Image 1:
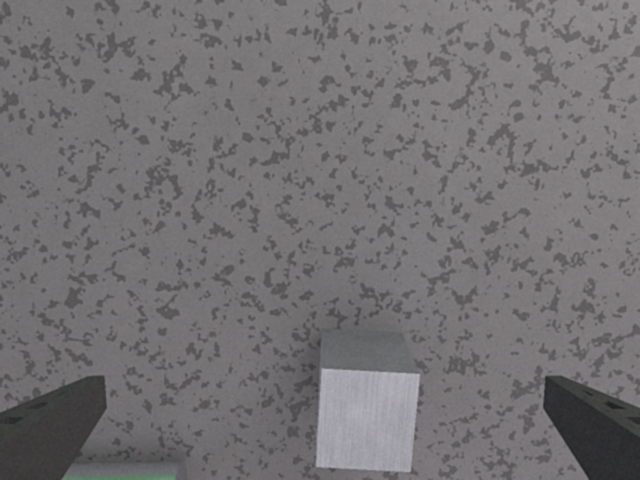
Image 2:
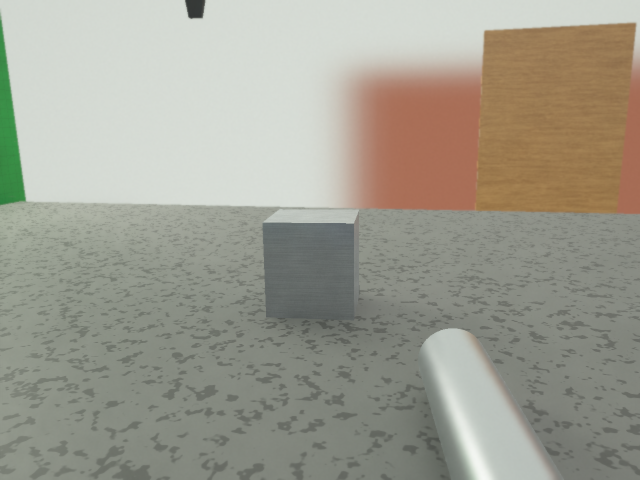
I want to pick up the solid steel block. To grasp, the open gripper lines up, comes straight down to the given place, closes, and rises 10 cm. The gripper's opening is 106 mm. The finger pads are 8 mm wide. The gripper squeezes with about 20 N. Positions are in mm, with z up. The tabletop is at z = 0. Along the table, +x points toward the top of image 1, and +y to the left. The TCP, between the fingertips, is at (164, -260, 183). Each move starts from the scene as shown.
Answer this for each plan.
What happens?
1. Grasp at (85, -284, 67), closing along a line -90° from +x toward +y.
The fingers miss it, and close on air.
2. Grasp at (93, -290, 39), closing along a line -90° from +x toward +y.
It's held firmly, and lifts cleanly.
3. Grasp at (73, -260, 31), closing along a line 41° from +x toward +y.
It slips out as the fingers close.
